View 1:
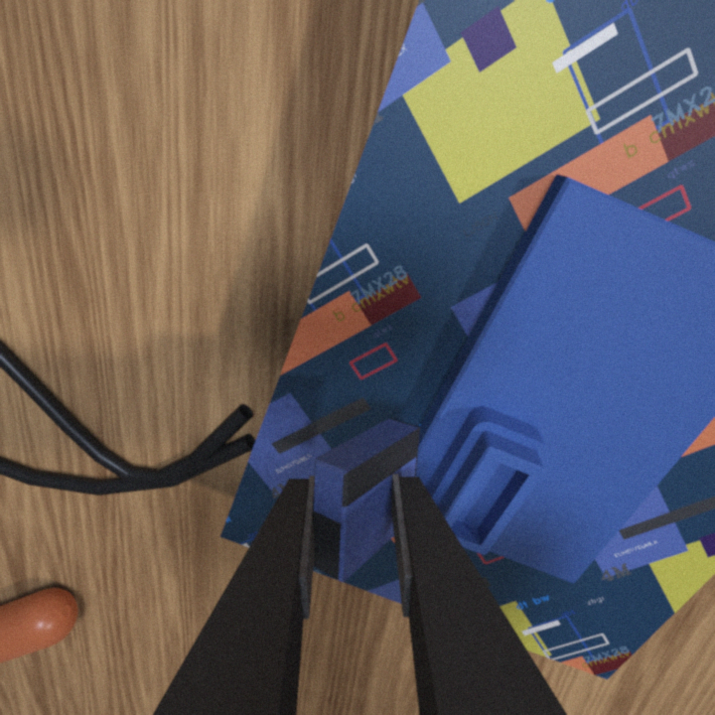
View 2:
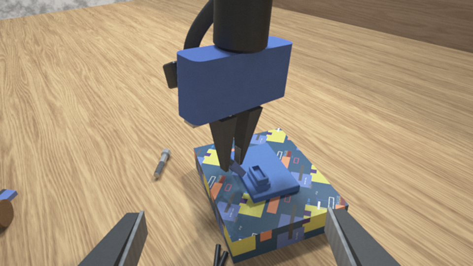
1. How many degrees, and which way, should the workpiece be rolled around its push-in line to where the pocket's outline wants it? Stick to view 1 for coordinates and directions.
22° clockwise.

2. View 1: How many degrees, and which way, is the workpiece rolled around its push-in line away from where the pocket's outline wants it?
22° counterclockwise.

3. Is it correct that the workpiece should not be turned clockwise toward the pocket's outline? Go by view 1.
No

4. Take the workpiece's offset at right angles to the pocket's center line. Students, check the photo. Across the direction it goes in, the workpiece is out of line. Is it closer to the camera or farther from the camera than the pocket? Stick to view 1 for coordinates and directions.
Closer

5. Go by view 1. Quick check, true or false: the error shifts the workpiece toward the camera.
True

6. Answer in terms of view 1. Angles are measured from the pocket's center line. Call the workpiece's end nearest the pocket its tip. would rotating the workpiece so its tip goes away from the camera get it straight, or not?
no

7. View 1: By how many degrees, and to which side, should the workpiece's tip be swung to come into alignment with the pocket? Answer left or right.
28 degrees, left

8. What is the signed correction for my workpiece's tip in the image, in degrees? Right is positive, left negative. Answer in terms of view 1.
-28°

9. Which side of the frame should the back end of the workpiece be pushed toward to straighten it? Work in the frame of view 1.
Right

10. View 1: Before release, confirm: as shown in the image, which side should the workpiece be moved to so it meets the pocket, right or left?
Right

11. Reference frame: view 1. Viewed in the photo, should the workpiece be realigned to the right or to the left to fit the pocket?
Right

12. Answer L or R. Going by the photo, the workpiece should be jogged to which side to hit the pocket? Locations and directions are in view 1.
R
